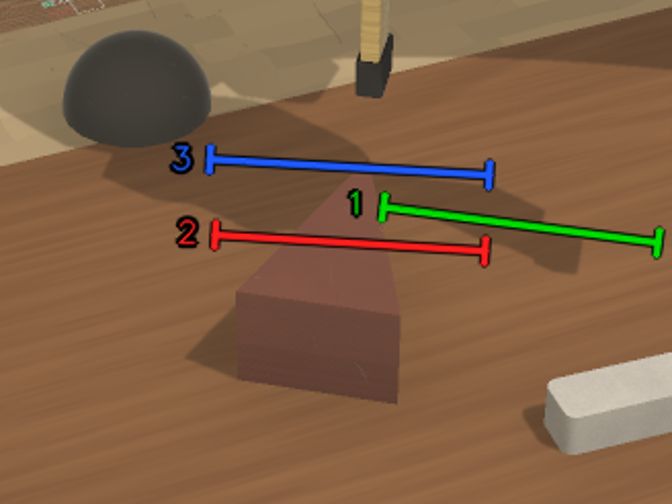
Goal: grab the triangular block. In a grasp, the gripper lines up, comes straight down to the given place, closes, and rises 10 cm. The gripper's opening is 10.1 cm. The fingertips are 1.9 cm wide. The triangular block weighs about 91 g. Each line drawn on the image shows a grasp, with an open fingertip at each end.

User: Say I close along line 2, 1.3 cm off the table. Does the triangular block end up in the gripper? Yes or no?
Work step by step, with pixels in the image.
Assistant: Open fingertips: (215, 234) and (485, 251)
Way in: clear.
The fingers overlap it by 2.7 cm from their tips.
Width at the pads: 1.7 cm
Once gripped, the pads press on it about 20° from head-on.
Weight: about 91 g
Center of mass: (335, 296), 4.0 cm horizontally from the middle of where it's gripped
The pads can hold that.
Answer: Yes
